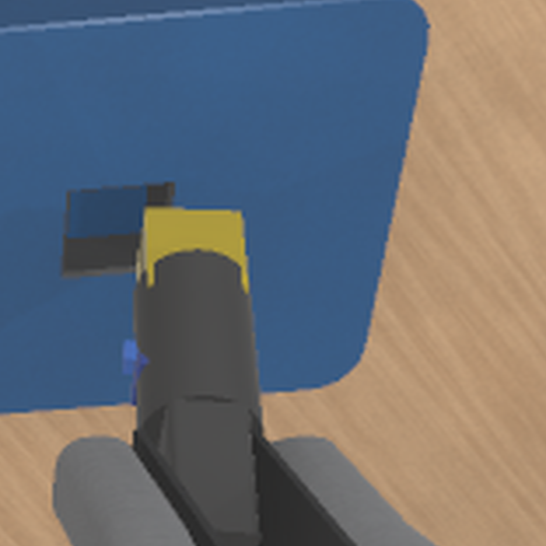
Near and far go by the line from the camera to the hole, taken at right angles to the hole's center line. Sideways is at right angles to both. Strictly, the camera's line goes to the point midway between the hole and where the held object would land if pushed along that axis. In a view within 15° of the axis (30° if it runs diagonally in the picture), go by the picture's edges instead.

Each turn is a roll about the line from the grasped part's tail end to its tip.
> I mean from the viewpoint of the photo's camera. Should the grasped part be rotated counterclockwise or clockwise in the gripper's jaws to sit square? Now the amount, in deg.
8° clockwise
